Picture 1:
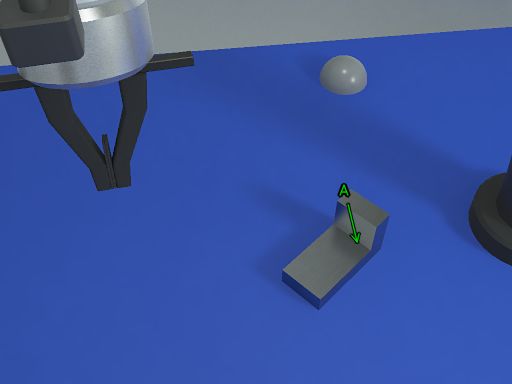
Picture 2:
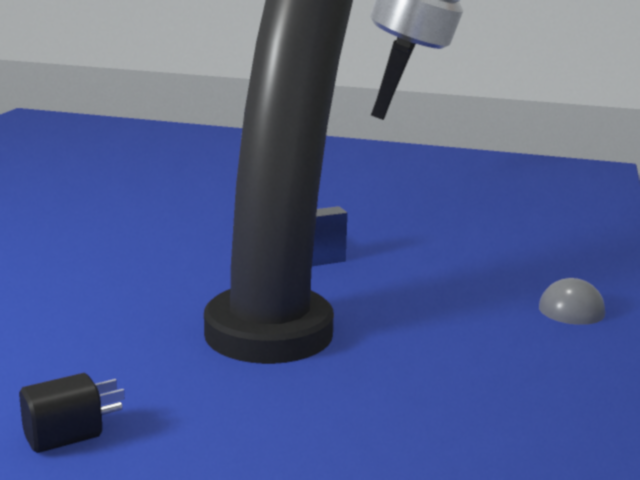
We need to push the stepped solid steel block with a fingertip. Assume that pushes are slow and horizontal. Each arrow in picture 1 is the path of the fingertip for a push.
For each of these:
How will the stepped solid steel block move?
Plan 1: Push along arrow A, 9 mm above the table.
It slides, and turns clockwise by about 15° (seen from above).
